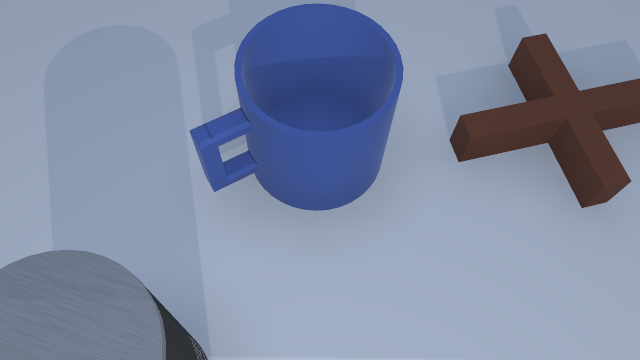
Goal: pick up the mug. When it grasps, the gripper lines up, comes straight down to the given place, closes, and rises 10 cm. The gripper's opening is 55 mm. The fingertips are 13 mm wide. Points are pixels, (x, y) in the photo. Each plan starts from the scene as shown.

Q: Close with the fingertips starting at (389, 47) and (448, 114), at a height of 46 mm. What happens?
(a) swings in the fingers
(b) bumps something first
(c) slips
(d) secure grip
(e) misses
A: e

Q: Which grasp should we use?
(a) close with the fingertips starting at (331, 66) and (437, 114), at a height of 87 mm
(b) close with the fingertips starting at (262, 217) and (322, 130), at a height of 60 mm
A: (b)

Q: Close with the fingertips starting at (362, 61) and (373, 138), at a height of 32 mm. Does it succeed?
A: No.
